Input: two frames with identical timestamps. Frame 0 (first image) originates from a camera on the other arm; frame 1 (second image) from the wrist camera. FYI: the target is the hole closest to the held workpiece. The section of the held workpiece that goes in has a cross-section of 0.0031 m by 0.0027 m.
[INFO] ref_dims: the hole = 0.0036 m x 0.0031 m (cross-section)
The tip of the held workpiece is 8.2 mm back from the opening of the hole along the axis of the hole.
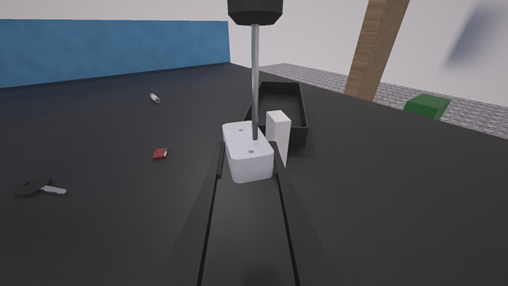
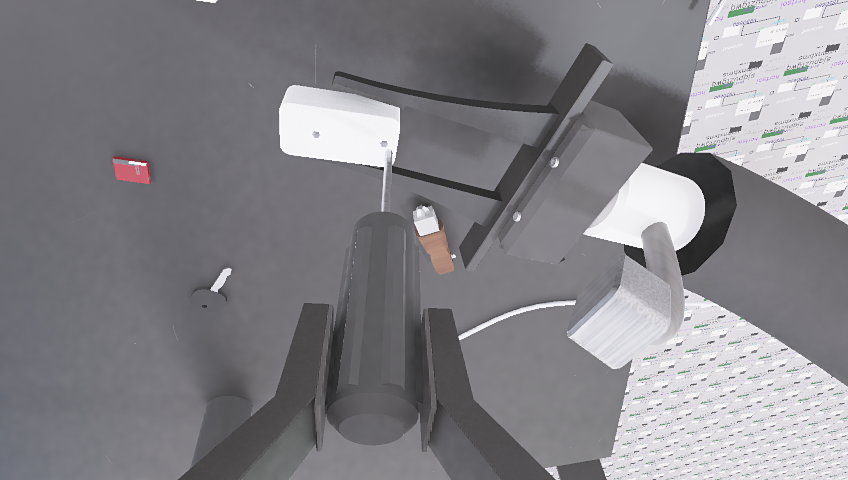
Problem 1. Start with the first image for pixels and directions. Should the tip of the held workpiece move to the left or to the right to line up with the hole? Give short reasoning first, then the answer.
Tip at [254, 139], hole at [251, 151]
Gap along the axis ≈ 8.2 mm
Pushed straight in, it lands at [255, 152]
Its miss has a component of 3.9 px to the right
Scale that way ≈ 1.86 px/mm
Offset = 3.9 / 1.86 = 2.1 mm
=> left

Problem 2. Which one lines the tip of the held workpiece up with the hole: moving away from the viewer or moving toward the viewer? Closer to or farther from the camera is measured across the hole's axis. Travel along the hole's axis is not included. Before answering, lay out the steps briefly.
The first image: tip at [254, 139], hole at [251, 151]
The second image: tip at [389, 151], hole at [384, 144]
Let g be the gap along the axis, d the offset away from the first image's camera, and s the offset to the right in the first image
s ≈ 2.1 mm
In the first image it looks 6.1 mm out along the axis: 0.85 g + 0.53 d - 0.01 s = 6.1
In the second image it looks 2.1 mm across the axis (right is positive): -0.95 d + 0.32 s = 2.1
Solving: g = 8.1 mm, d = -1.5 mm
=> away

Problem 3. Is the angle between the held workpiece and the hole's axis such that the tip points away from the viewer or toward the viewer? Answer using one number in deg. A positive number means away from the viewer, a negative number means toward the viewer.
-1

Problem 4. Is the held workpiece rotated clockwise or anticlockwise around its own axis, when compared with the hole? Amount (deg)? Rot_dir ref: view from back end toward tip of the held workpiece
Hard to tell from this view: probably between 12° clockwise and 25° anticlockwise. I'd look again from closer, or from another side.
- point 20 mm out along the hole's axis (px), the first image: [250, 116]
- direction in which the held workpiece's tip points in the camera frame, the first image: [0.00, 0.87, 0.49]
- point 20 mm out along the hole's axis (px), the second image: [383, 171]
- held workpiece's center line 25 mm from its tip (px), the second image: [386, 187]
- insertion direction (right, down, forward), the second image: [-0.04, -0.68, 0.73]
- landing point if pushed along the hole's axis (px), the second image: [389, 141]

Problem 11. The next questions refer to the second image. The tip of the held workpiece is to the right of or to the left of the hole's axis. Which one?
right

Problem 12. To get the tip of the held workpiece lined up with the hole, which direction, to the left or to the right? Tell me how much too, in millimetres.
2.1 mm left
